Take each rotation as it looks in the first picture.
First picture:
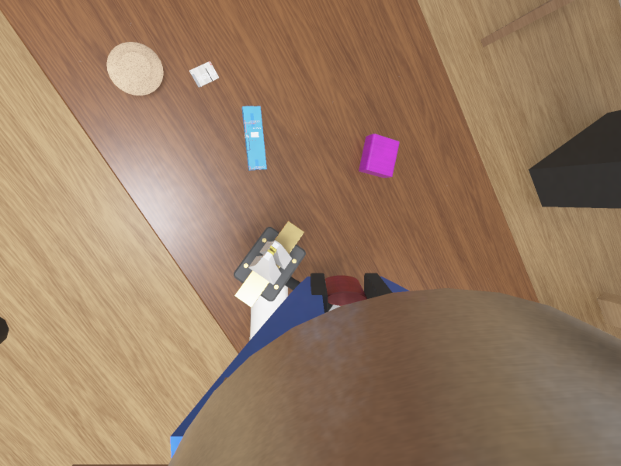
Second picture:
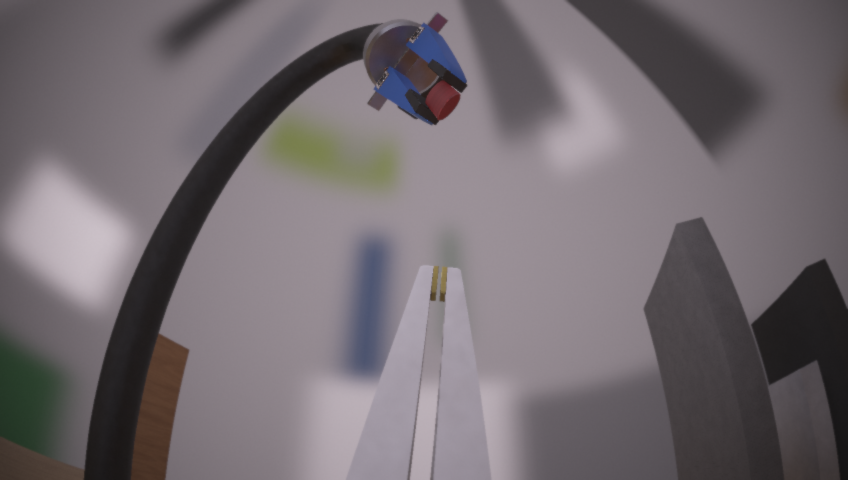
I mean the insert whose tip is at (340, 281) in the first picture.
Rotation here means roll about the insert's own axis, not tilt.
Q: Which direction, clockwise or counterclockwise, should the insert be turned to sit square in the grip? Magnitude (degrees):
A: 0°
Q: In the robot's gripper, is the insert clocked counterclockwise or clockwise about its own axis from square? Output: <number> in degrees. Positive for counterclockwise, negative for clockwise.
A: 0
